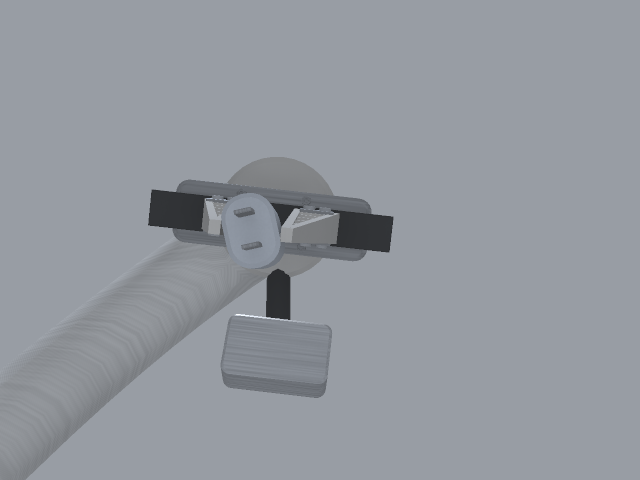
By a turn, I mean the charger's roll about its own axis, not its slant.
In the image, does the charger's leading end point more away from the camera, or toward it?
Toward
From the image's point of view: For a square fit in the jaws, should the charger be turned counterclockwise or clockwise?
Clockwise
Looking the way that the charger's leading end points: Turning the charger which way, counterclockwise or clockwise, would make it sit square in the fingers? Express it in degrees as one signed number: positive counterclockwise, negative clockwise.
19
